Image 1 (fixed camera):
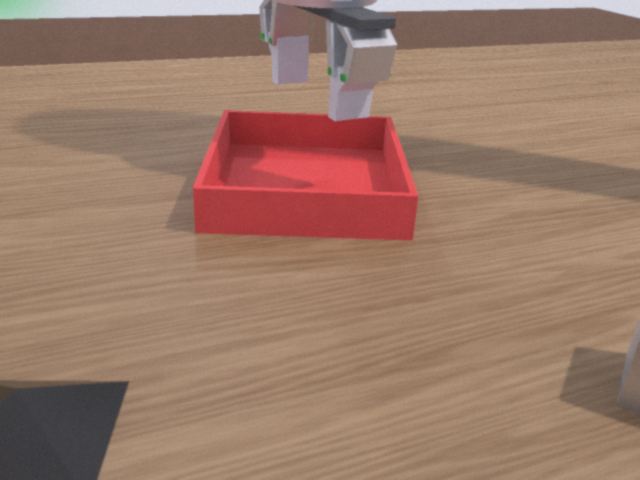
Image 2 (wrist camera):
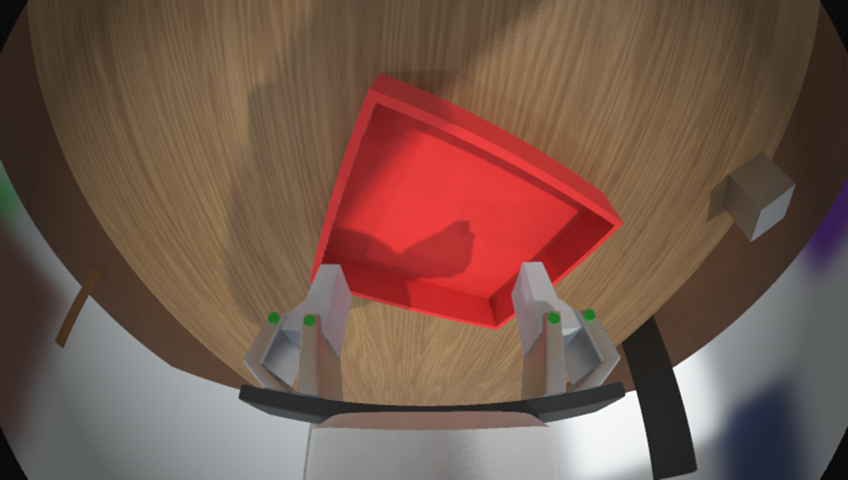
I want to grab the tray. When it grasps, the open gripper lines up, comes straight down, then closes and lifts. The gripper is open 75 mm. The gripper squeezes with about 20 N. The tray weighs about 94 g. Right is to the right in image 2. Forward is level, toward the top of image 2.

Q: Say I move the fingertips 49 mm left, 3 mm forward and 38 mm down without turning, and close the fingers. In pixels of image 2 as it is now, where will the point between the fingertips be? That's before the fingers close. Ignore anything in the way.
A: (338, 218)

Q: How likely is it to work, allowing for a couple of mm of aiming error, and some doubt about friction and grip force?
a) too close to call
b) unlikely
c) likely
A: c
